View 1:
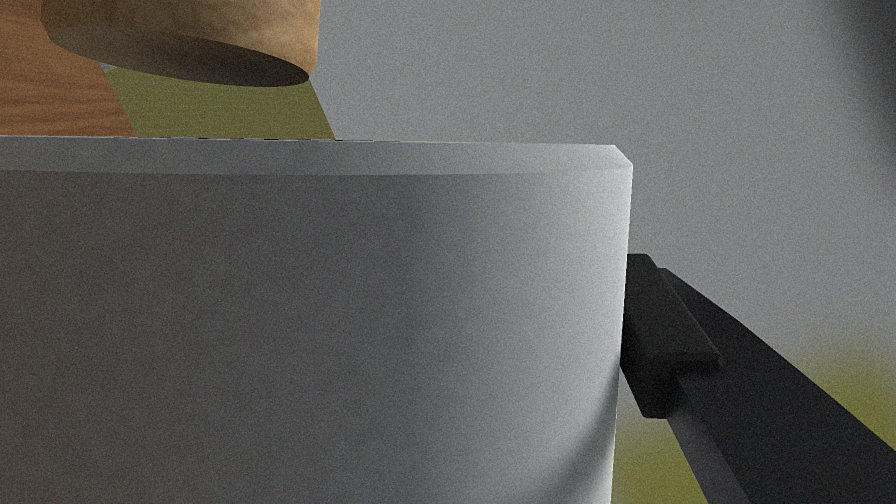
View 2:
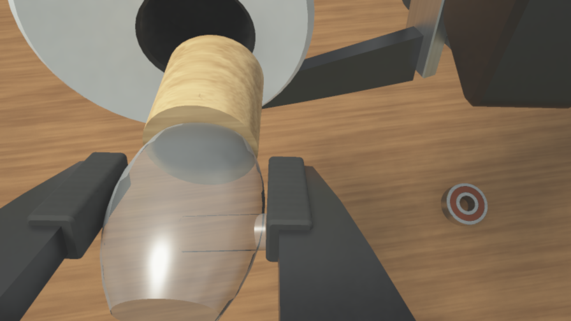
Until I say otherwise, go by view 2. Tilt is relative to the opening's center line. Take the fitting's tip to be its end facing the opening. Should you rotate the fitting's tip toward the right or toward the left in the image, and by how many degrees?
Toward the left, 6.9°

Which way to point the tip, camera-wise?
Toward the camera.

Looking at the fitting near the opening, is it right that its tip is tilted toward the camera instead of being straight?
No

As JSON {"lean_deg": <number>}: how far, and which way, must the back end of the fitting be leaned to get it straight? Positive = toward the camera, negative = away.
{"lean_deg": -2.4}

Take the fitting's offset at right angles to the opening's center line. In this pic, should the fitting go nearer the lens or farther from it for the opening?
Nearer

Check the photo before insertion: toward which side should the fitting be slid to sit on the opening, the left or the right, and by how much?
The left, 4.9 mm

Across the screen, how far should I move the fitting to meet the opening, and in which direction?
4.9 mm to the left
